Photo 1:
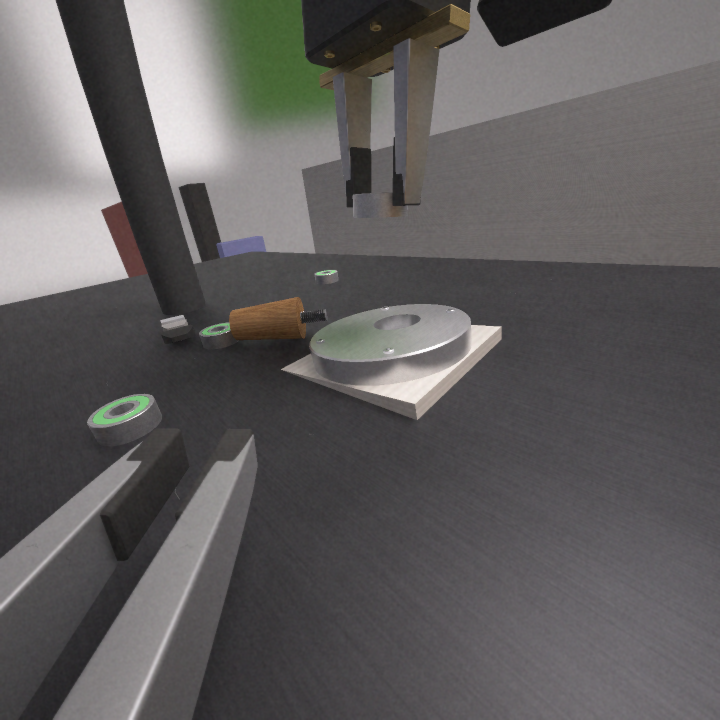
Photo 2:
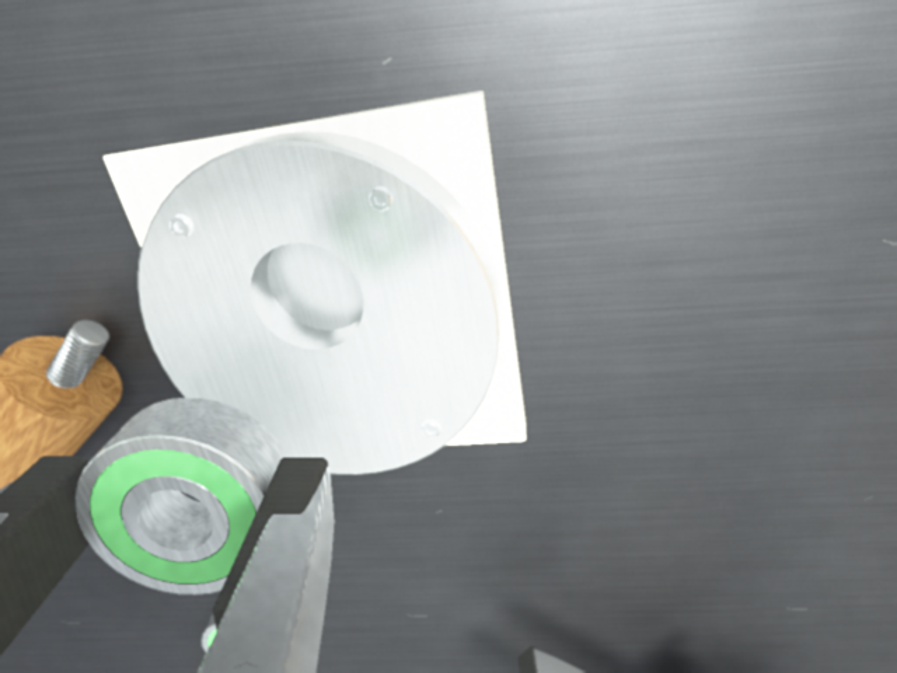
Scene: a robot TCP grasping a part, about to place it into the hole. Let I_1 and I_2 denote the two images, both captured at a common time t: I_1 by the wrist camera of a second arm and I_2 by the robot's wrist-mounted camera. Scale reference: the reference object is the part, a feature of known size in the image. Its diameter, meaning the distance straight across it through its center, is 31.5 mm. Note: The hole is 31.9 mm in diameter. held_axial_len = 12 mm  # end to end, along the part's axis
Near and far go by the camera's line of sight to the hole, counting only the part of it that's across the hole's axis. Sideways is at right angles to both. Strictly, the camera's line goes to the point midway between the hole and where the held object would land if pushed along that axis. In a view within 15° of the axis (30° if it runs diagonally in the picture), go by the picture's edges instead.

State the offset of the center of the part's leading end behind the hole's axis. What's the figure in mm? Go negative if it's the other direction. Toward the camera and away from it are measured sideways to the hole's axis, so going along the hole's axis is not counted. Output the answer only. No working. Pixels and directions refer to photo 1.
-5.4
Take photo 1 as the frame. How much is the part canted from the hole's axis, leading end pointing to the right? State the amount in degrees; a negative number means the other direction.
-9
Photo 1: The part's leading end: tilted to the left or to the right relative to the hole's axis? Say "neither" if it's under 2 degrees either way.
Left
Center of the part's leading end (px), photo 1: (380, 216)
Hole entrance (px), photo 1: (396, 321)
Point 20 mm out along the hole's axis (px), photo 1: (392, 292)
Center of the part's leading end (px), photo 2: (203, 475)
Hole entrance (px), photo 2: (306, 298)
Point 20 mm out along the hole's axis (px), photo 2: (279, 332)
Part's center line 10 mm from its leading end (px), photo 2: (180, 512)
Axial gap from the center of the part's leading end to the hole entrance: 66.3 mm
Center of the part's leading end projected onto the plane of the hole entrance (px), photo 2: (319, 313)
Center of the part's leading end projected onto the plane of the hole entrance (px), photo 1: (395, 324)
